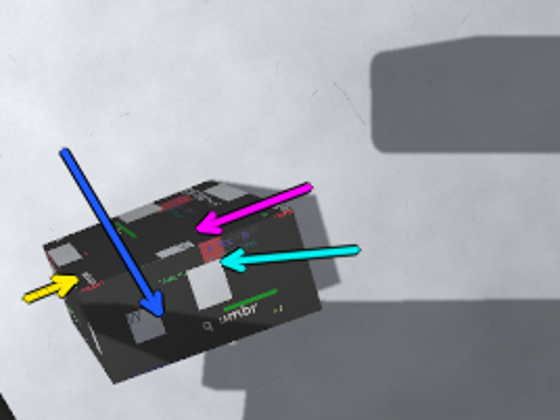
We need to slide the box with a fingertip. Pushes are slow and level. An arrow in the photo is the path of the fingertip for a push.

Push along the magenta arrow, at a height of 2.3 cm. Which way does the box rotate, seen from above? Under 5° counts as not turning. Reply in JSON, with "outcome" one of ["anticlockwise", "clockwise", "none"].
{"outcome": "anticlockwise"}
